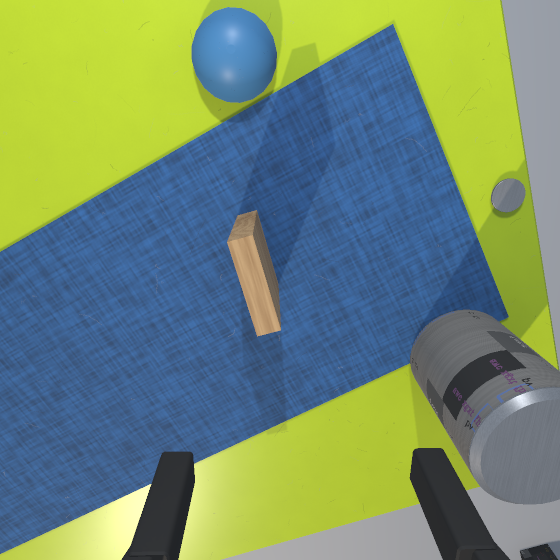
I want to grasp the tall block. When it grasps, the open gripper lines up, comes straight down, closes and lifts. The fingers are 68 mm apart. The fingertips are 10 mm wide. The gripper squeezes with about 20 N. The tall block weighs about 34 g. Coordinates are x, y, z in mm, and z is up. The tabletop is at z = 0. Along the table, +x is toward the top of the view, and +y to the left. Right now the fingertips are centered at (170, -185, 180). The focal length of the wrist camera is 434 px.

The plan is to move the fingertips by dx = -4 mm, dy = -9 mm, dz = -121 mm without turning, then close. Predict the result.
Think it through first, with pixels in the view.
Open fingertips: (245, 320) and (362, 320)
Their height above the table: 59 mm
Way in: clear.
The fingers overlap it by 17 mm from their tips.
They only catch its edge, so the first finger pushes it aside.
Answer: A finger catches its edge, and pushes it aside.

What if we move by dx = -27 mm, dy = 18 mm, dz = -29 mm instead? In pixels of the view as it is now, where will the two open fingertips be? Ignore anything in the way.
(165, 469) and (337, 466)

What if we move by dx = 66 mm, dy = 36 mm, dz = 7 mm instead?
(25, 275) and (300, 273)

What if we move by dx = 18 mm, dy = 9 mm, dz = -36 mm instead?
(181, 360) and (361, 358)

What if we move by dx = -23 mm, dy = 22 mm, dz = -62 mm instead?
(171, 412) and (317, 410)
